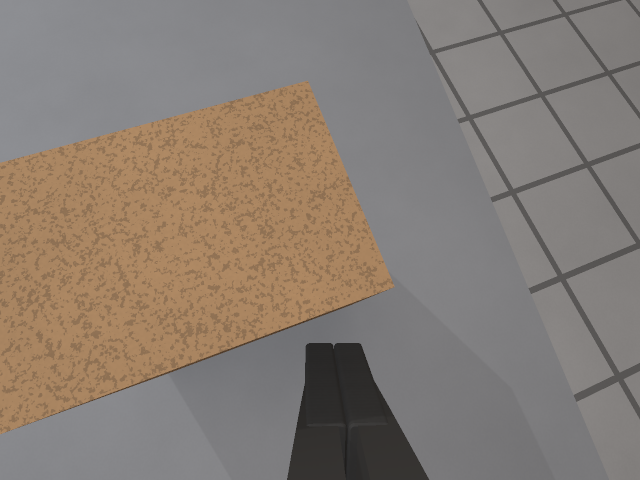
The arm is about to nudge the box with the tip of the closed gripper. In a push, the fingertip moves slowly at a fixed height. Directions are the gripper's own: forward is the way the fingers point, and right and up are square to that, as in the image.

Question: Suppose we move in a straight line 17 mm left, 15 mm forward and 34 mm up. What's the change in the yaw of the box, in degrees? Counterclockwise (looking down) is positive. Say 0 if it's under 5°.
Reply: 25

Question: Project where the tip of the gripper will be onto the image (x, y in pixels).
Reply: (289, 268)
